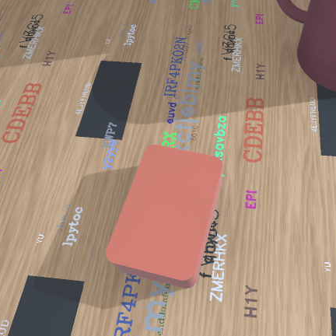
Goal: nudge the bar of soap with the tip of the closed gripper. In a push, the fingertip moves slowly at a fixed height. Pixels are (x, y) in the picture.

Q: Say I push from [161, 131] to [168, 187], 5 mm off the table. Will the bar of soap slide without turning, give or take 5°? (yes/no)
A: yes
